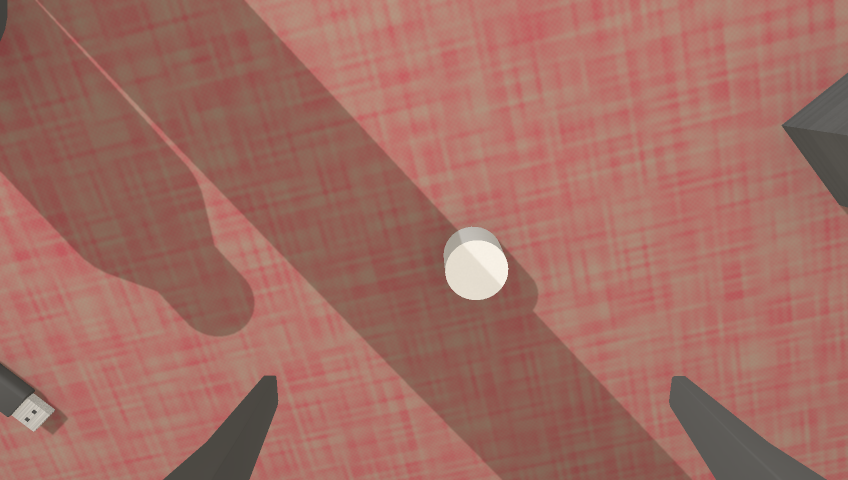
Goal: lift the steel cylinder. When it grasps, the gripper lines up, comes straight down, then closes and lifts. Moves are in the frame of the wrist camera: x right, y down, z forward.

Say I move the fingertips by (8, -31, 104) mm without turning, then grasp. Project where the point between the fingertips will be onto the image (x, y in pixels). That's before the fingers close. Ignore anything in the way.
(472, 239)

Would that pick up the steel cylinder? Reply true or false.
false
